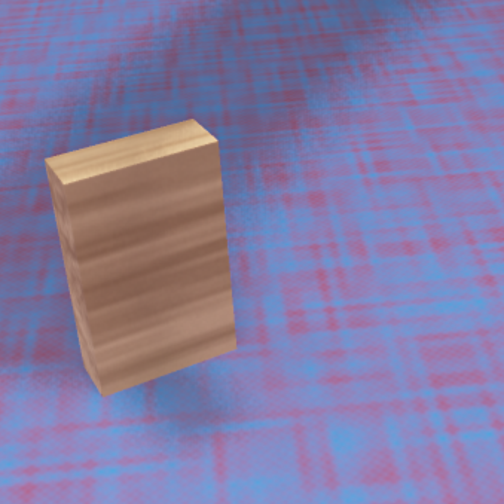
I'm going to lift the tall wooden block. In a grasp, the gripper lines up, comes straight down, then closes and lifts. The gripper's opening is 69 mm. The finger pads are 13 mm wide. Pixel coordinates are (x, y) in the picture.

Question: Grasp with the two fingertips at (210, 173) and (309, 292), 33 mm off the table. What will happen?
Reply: The fingers miss it, and close on air.
